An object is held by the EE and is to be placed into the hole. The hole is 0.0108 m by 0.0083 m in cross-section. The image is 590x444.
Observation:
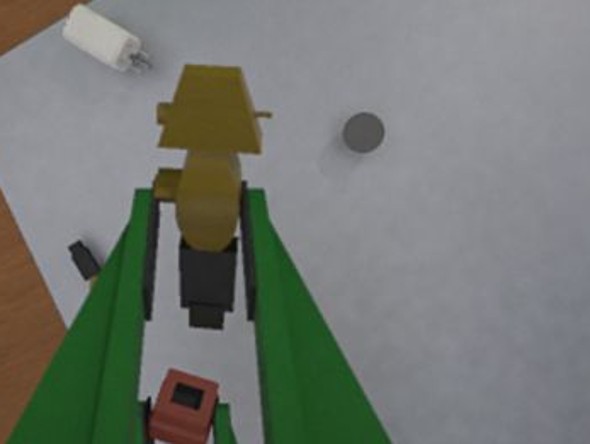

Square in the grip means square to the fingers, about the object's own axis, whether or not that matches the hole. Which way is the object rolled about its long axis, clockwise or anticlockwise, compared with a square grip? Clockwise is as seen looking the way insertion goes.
Clockwise
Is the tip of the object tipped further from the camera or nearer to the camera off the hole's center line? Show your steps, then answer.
If it were straight, the object would be seen about 33° from end-on
It's seen about 38° from end-on
Its rear end leans 38 - 33 = 5° further from the camera, so its tip points nearer to the camera
So: Nearer
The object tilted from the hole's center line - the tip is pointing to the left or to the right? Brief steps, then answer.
Tip at (207, 319)
50 mm back along its center line: (209, 185)
If it were straight, that would be at (233, 200)
The difference has a component of 26.4 px to the left
At about 4.36 px/mm, that's 26.4 / 4.36 = 6.1 mm
Its rear end leans asin(6.1 / 50) = 7° that way, so its tip points to the right
So: Right
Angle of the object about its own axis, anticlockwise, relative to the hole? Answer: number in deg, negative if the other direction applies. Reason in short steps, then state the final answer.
Across its tip, its midline runs from (191, 318) to (223, 320)
Matched to the hole, that would run from (192, 316) to (222, 322)
So it's rolled about 9° anticlockwise
So: +9
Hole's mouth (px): (187, 396)
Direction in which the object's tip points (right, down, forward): [0.00, 0.74, 0.68]
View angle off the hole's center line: 25°
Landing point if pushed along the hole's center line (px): (191, 394)
